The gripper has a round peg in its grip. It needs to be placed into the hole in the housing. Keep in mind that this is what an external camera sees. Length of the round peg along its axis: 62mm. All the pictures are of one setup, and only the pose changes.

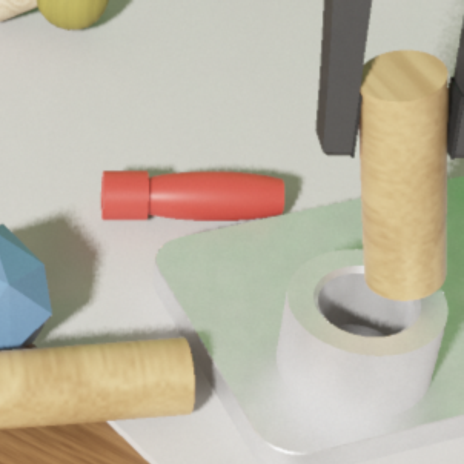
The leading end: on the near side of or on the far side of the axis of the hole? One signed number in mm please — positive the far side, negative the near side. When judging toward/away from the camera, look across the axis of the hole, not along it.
+9.8
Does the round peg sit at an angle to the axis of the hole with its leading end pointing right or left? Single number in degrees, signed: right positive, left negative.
+10
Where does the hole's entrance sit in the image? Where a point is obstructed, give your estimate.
(367, 300)
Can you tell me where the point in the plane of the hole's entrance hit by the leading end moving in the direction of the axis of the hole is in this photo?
(402, 282)

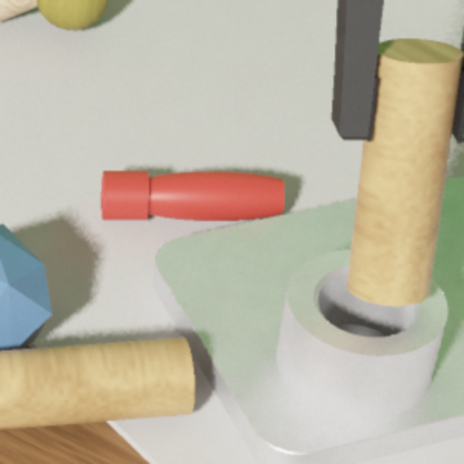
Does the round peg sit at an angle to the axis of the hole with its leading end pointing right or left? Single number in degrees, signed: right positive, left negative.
+5
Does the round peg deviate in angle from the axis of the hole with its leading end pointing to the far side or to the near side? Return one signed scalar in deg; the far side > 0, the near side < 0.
-16
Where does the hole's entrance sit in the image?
(367, 300)
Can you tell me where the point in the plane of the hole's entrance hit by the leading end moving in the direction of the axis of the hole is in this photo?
(384, 303)

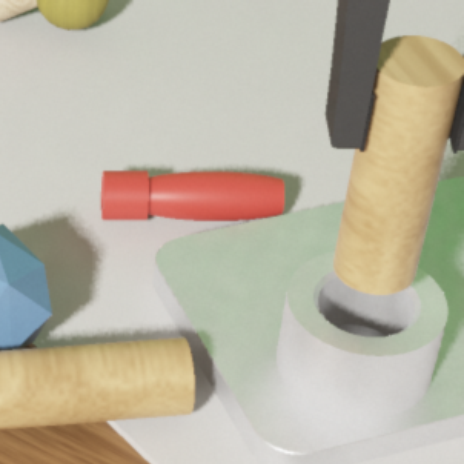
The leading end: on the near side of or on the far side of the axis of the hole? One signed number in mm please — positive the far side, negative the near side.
0.0
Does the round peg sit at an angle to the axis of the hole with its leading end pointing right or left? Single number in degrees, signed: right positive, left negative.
0
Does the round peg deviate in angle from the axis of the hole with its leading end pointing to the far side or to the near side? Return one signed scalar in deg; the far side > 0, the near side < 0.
0
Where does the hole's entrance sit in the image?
(367, 300)
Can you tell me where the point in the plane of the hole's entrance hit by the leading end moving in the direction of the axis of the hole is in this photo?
(367, 300)

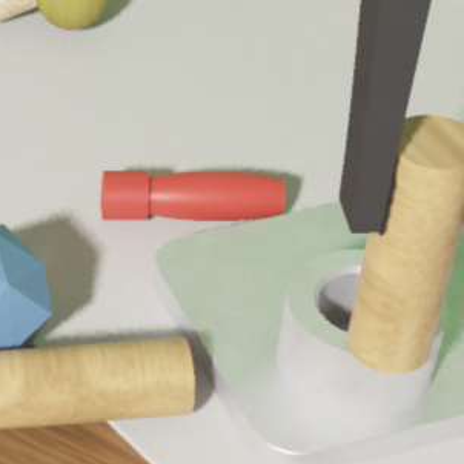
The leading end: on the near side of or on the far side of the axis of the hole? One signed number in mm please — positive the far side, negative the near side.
-16.4
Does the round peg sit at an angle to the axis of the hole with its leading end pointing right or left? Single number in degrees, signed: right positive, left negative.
0
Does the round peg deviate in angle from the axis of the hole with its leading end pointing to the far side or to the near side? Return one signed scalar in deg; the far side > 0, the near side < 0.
-1
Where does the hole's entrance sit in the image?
(367, 300)
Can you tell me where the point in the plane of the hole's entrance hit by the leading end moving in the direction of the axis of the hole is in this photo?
(387, 349)

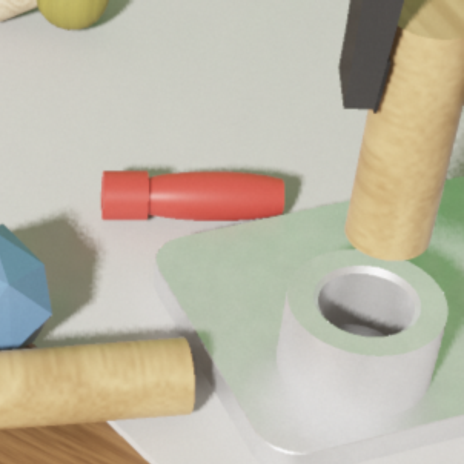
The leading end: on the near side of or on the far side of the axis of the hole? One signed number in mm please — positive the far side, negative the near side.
-5.6
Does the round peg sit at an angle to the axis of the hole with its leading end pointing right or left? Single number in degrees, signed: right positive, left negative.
0
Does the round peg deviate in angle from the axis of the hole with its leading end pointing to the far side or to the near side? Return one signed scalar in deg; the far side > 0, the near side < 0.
0
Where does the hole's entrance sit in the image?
(367, 300)
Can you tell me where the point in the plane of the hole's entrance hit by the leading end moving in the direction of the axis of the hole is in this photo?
(369, 316)
